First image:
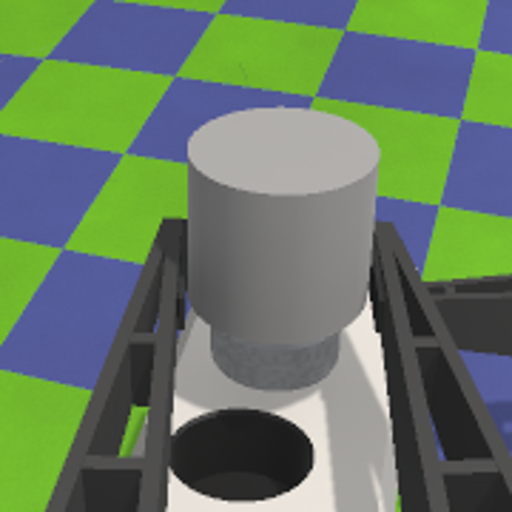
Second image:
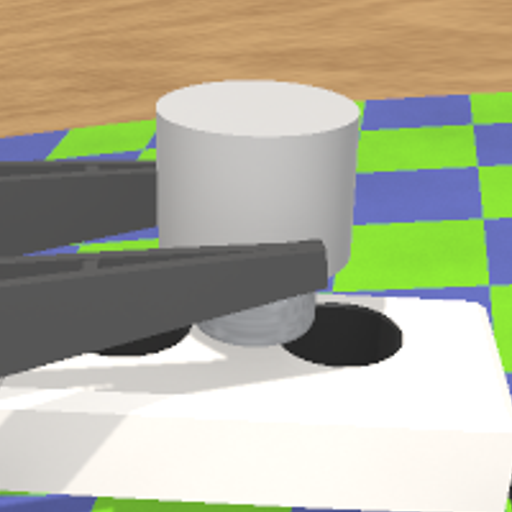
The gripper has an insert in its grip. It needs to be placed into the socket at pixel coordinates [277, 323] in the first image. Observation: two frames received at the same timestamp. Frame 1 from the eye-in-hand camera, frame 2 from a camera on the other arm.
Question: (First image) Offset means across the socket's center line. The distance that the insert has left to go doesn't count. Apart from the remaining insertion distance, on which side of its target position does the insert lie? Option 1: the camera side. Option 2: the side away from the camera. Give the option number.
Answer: 1
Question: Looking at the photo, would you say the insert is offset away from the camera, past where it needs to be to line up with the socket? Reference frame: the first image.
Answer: No
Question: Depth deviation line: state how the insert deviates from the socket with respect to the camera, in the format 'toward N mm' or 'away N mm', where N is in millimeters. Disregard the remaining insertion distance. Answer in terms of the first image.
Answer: toward 12 mm
